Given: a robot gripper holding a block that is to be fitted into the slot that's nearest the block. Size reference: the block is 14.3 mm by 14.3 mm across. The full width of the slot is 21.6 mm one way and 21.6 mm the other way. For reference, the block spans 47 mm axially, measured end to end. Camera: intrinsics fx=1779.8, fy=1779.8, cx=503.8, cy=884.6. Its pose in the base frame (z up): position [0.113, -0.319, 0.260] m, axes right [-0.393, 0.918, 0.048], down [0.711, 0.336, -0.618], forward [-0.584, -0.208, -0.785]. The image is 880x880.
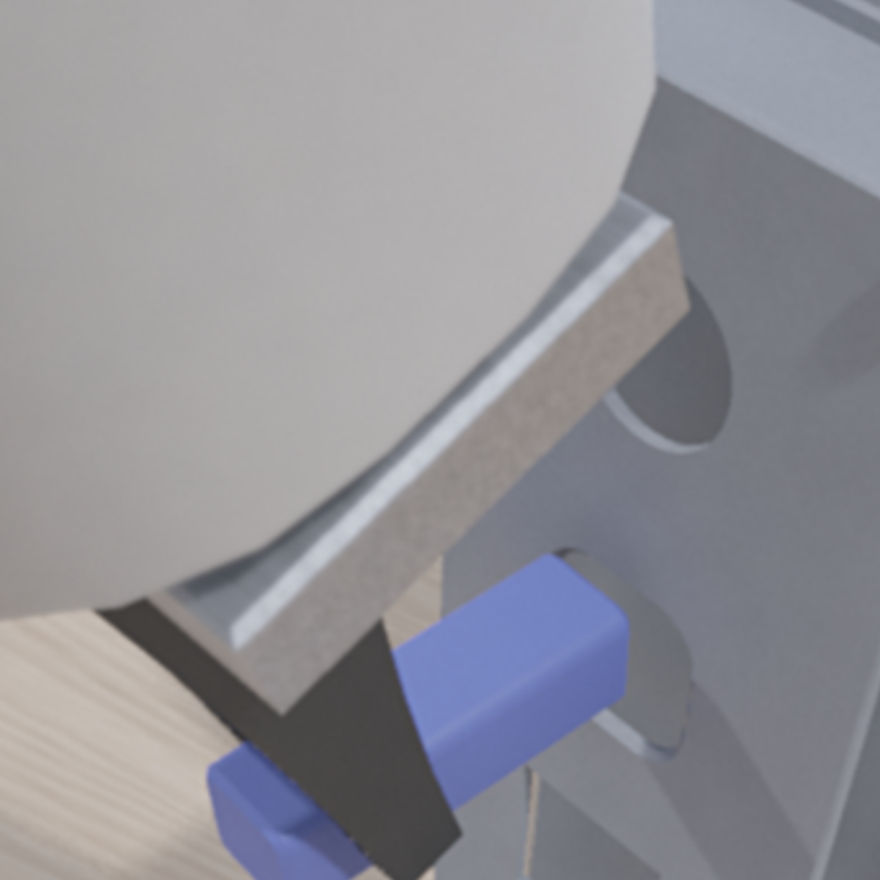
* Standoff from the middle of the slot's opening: 2.3 mm
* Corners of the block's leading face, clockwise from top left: [552, 552], [629, 615], [625, 692], [552, 631]
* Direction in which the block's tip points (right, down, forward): [0.76, -0.54, 0.36]

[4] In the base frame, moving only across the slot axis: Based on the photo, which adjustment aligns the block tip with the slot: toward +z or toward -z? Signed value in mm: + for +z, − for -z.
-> -5.2

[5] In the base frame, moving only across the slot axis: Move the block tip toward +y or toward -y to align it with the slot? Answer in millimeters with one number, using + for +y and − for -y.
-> +1.9

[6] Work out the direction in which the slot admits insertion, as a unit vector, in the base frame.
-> [-0.92, 0.40, 0.00]

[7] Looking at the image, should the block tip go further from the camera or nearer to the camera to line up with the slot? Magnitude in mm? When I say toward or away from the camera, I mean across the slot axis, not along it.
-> 3.2 mm further

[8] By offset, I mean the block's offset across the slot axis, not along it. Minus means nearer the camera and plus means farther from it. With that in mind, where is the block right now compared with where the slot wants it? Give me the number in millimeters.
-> -3.2 mm
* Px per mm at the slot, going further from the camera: 4.9
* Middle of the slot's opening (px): [612, 657]
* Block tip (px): [589, 623]

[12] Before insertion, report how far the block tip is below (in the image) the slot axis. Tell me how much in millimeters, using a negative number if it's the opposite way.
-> -4.6

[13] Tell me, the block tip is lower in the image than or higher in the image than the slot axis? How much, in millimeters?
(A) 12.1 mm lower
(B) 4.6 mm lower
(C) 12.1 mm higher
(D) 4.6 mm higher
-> D
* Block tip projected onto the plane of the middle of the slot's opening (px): [604, 614]

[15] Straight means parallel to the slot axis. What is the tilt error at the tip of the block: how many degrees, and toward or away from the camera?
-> 6° toward the camera

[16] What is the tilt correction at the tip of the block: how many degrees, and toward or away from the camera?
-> 6° away from the camera

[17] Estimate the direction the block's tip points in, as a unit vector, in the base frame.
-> [-0.89, 0.45, 0.09]

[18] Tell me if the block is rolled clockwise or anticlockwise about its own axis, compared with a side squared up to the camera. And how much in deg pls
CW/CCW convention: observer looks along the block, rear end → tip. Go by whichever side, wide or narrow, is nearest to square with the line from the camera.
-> 34° anticlockwise

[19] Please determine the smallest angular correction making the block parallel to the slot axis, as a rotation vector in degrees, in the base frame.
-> [-2, -5, 3]
